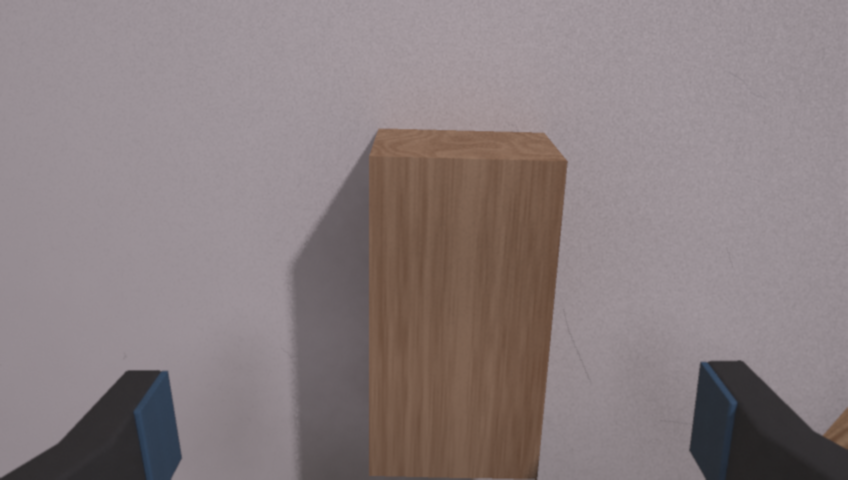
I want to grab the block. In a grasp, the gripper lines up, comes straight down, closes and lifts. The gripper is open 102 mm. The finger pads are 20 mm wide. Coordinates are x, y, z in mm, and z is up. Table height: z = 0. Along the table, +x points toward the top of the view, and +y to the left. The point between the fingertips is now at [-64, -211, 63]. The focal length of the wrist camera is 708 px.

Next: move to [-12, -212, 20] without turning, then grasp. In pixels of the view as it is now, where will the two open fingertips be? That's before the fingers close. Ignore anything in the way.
[219, 113] and [661, 104]

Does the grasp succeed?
No.

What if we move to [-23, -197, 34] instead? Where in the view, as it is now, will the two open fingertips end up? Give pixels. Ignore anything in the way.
[136, 174] and [605, 165]

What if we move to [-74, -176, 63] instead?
[12, 456] and [516, 448]

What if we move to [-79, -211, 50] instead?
[203, 438] and [663, 431]
